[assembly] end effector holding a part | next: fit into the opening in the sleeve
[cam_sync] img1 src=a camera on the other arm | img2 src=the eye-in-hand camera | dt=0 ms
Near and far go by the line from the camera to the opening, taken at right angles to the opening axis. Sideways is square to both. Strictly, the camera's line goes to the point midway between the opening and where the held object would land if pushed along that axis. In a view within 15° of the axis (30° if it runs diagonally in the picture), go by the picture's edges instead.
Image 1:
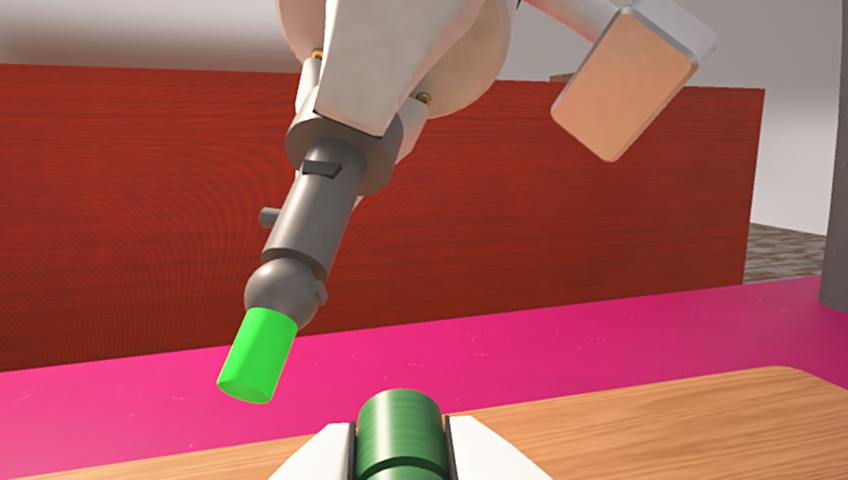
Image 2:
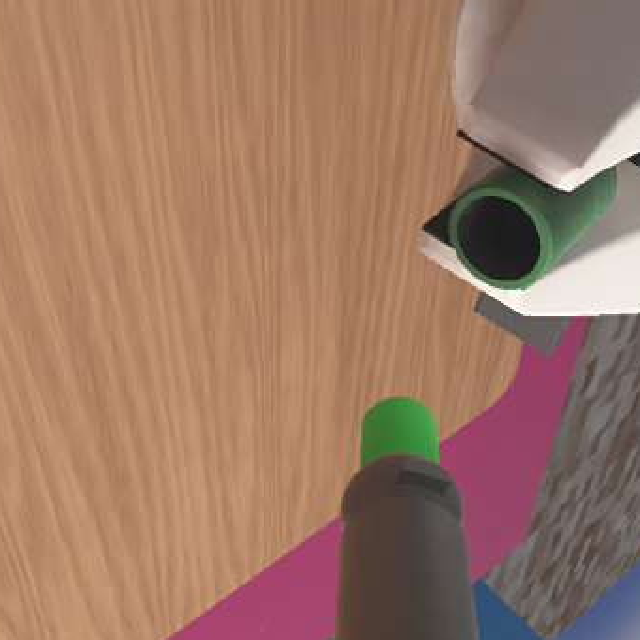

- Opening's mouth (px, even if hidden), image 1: (400, 419)
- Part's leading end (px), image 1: (243, 392)
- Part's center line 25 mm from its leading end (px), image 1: (291, 274)
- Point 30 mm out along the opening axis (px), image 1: (395, 315)
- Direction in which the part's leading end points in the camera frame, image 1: [-0.21, 0.79, -0.57]
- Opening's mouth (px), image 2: (498, 239)
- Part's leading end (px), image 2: (398, 427)
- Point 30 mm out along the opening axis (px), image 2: (367, 357)
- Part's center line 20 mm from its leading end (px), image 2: (402, 516)
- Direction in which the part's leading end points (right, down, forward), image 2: [-0.05, -0.46, 0.88]
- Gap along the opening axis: 9 mm
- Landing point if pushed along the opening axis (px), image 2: (431, 394)
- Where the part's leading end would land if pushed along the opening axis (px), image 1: (232, 430)
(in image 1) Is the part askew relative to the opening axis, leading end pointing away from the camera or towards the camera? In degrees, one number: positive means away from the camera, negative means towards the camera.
30
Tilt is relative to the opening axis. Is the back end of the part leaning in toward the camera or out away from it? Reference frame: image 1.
toward
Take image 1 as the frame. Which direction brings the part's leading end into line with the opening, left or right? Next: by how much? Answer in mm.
26 mm right
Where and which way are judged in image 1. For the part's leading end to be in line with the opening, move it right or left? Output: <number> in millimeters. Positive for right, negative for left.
26
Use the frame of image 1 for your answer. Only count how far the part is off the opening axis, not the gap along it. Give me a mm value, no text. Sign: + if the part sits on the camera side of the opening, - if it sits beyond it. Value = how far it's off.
-5
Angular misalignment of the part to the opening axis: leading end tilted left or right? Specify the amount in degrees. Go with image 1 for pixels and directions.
10 degrees left
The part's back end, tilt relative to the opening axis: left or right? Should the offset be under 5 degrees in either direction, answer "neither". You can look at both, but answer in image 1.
Right
